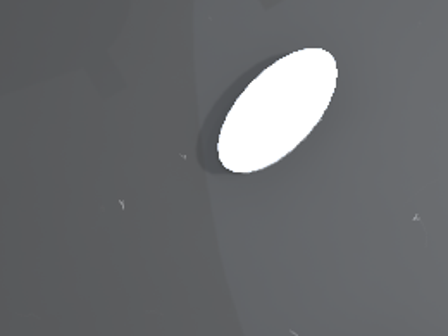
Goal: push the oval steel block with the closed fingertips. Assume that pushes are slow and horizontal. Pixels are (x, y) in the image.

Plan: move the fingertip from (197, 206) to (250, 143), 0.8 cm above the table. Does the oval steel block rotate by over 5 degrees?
No.
